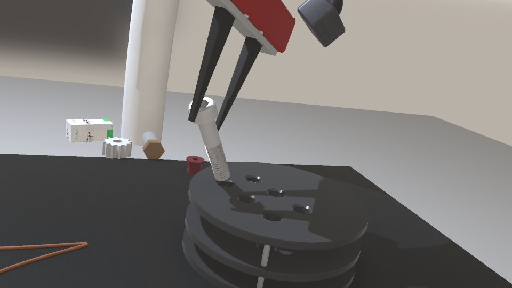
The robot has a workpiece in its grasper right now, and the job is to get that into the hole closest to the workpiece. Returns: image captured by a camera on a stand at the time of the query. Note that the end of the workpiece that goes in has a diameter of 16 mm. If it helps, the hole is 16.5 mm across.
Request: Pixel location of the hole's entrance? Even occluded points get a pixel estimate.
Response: (225, 183)
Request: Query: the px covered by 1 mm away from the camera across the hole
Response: 0.4
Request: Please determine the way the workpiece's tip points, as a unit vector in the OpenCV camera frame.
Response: [0.15, 0.74, 0.66]
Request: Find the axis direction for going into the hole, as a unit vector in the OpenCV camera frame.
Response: [-0.16, 0.94, 0.29]
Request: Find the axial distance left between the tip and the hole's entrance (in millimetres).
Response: 6.2
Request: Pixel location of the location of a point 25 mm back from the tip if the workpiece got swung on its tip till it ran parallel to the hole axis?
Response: (226, 152)
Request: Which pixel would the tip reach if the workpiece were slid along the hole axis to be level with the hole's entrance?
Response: (221, 181)
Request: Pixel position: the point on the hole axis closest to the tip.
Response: (226, 177)
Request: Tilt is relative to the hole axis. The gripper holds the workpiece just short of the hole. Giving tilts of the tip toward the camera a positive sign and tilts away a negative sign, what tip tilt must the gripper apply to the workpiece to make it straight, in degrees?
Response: +25°
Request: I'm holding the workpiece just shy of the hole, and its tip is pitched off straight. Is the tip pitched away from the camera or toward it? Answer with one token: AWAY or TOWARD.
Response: AWAY
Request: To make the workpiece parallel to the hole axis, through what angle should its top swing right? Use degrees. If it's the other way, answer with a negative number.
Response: 18
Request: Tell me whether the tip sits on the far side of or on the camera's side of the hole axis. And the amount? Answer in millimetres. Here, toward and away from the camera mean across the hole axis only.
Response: Can't tell exactly from this view: probably between 0.0 mm and 12.0 mm to the far side. I'd look again from closer, or from another side.
